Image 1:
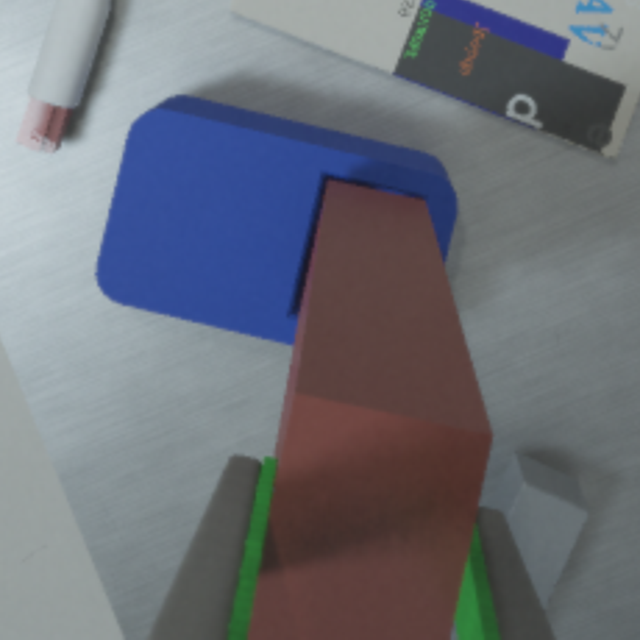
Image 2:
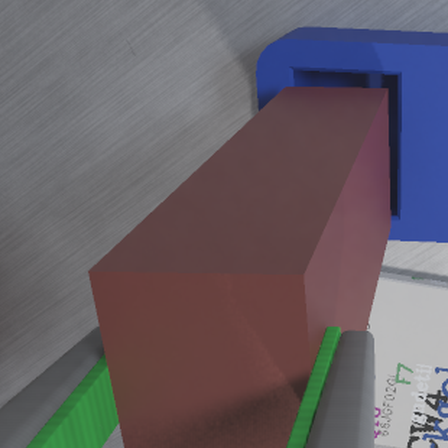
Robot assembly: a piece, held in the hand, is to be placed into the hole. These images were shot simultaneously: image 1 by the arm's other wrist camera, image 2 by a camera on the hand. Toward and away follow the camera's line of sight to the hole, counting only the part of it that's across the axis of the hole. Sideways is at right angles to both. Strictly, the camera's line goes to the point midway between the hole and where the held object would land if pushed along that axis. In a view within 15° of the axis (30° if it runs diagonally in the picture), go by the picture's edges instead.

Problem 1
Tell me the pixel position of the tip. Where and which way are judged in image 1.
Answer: (361, 260)
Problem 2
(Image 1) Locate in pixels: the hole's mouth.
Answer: (357, 257)
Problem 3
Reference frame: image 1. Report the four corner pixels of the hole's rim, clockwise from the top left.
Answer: (324, 174), (424, 198), (390, 339), (290, 315)
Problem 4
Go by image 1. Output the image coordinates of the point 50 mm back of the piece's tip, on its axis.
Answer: (362, 333)
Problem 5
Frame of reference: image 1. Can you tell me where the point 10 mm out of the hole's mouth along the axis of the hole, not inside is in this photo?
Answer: (357, 268)
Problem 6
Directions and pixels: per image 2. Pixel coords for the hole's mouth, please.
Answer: (347, 146)
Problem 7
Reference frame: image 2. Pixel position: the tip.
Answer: (340, 159)
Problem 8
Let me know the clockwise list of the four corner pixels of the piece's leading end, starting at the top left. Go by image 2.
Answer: (285, 86), (387, 88), (390, 226), (296, 225)
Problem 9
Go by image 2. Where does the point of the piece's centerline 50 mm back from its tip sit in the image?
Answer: (309, 220)
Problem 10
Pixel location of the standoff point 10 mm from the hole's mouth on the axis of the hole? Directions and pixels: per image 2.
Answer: (342, 155)
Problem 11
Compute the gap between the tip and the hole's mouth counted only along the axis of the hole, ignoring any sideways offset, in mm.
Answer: 7 mm
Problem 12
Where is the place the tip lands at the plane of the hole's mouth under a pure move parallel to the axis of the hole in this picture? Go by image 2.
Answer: (344, 152)
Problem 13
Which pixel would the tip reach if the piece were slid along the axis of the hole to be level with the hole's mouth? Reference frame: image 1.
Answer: (361, 251)
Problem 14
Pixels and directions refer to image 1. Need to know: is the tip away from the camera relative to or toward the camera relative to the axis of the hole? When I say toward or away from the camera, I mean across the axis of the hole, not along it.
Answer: toward
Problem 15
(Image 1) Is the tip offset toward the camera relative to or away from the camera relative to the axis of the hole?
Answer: toward
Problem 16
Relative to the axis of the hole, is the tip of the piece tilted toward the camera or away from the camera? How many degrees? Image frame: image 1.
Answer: 0°
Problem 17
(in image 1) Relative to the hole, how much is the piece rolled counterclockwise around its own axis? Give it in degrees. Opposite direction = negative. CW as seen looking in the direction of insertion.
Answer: 1
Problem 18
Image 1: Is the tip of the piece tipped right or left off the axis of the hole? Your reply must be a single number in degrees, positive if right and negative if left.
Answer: 0
